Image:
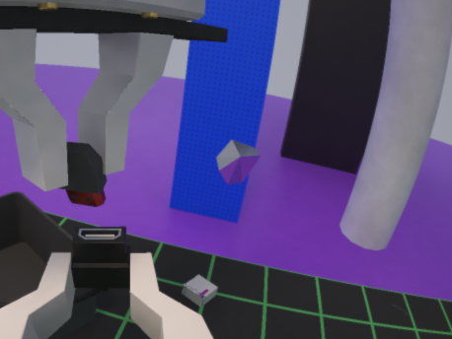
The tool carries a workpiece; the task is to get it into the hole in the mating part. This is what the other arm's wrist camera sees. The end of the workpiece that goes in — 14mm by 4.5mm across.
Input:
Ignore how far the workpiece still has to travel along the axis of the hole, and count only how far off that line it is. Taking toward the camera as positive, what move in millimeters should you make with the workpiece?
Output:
3.0 mm
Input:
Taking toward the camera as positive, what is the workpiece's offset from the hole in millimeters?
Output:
-3.0 mm
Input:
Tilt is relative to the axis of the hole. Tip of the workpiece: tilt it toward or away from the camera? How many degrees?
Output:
Toward, 17°
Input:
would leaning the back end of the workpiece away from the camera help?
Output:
yes
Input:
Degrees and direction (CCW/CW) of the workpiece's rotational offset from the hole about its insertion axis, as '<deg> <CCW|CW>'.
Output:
17 CW
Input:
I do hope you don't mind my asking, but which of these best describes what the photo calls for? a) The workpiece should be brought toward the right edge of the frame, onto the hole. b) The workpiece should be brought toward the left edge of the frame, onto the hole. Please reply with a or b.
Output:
a
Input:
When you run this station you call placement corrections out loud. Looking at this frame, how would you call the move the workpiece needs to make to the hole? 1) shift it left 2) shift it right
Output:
2
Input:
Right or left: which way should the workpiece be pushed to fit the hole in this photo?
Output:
It should be pushed to the right.
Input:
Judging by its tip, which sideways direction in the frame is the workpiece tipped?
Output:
Right
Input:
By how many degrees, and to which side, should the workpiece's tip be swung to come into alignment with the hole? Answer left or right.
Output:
8 degrees, left
